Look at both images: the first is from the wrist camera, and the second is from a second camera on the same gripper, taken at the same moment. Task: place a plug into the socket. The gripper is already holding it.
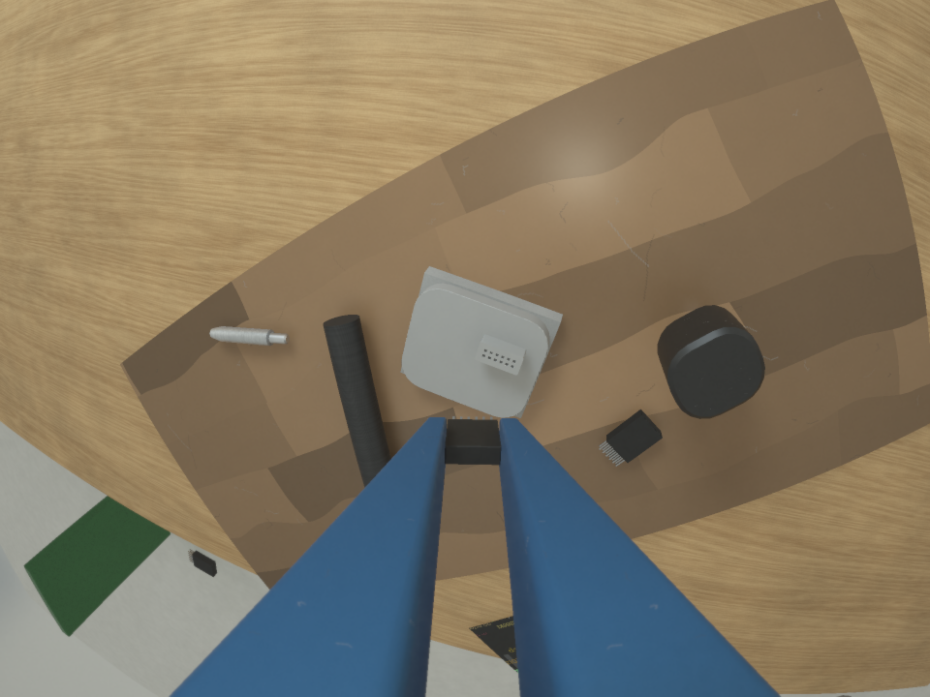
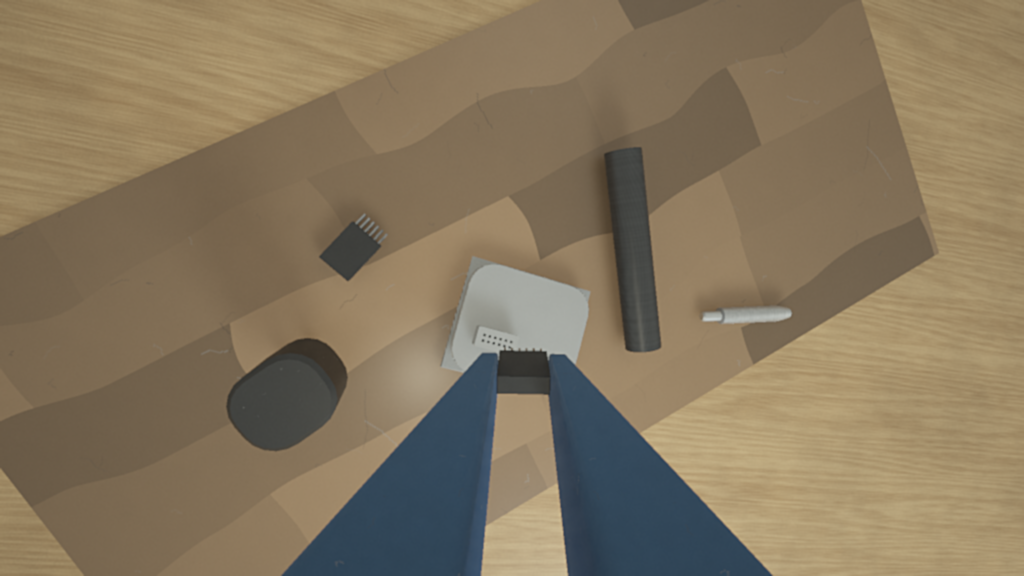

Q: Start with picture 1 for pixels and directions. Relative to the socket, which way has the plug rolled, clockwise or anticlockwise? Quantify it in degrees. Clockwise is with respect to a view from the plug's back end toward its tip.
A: anticlockwise, 16 degrees
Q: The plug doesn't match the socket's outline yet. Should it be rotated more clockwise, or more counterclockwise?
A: It should be rotated more clockwise.
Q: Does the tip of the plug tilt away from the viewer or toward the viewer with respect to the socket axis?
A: away
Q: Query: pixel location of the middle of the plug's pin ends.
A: (472, 421)
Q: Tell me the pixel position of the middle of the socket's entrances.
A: (498, 358)
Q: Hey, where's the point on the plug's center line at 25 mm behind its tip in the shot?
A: (472, 452)
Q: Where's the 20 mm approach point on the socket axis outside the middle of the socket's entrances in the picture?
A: (488, 382)
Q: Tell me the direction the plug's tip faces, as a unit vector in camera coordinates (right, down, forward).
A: [0.02, -0.23, 0.97]
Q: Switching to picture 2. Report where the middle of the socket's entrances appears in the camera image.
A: (497, 341)
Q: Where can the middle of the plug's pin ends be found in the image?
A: (522, 352)
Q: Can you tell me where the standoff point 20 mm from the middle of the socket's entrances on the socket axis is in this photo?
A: (507, 346)
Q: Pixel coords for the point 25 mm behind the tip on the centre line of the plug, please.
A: (523, 382)
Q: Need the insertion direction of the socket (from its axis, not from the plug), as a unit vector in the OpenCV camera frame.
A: [-0.23, 0.01, 0.97]
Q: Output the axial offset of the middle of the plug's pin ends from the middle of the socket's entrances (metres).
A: 0.0450 m
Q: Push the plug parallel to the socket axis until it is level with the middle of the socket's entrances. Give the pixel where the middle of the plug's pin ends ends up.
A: (497, 339)
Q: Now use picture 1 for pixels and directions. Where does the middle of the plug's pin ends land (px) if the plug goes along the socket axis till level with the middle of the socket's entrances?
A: (498, 360)
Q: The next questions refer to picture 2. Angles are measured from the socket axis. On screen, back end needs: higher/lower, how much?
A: Higher, 14°
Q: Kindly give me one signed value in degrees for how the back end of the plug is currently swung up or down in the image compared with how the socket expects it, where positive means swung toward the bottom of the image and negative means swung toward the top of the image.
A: +14°
